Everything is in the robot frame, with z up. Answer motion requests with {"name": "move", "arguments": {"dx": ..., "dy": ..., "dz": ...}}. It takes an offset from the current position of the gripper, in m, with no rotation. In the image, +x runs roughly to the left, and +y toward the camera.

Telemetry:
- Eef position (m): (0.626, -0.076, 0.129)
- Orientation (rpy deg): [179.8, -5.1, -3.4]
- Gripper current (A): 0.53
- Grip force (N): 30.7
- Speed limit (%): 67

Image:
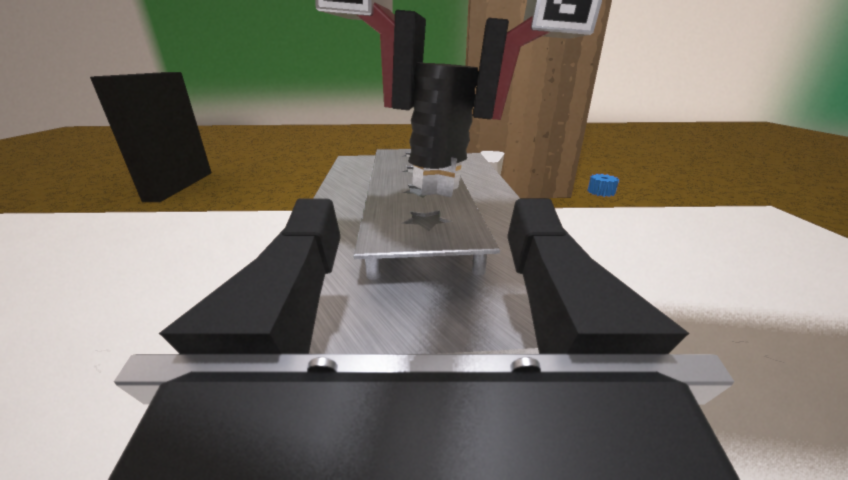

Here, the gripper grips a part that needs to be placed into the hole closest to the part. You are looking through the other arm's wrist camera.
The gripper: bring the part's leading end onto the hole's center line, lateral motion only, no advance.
{"name": "move", "arguments": {"dx": 0.003, "dy": 0.005, "dz": 0.000}}
